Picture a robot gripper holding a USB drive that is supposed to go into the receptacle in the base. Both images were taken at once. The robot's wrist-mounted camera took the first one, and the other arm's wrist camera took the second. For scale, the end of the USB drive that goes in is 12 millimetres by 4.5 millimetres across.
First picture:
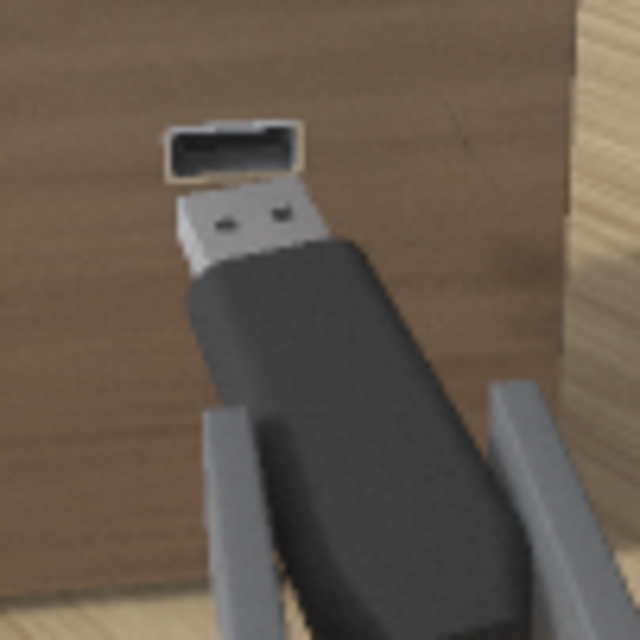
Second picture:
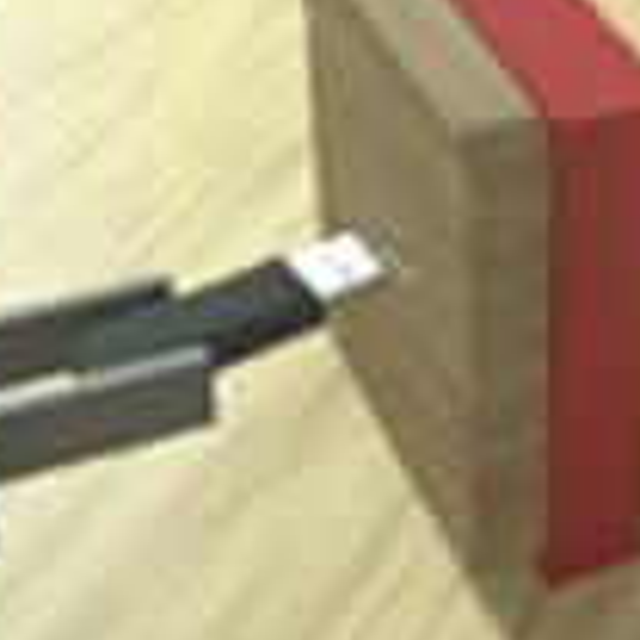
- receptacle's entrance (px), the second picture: [393, 243]
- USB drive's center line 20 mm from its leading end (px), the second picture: [259, 308]
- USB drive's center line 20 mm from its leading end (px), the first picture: [306, 346]
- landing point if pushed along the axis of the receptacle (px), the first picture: [233, 178]
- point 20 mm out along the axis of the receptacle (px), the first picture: [259, 278]
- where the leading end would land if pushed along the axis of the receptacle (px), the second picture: [393, 257]
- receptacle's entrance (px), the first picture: [234, 151]
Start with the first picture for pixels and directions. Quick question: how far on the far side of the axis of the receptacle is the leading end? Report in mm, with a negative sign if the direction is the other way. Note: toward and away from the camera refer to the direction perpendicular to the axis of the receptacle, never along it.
3
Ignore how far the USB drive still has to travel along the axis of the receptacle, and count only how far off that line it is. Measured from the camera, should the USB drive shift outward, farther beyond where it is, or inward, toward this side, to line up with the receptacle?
Inward
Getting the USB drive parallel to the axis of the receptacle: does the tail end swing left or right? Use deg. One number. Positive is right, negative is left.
-10
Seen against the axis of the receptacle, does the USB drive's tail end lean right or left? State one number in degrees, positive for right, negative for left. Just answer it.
10
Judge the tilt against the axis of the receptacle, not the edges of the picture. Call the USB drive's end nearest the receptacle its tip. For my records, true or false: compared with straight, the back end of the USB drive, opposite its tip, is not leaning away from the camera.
False
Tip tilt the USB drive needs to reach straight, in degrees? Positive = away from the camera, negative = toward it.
+4°
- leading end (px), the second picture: [367, 263]
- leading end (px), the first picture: [238, 204]
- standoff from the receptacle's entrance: 4 mm
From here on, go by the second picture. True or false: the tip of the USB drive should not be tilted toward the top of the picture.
True
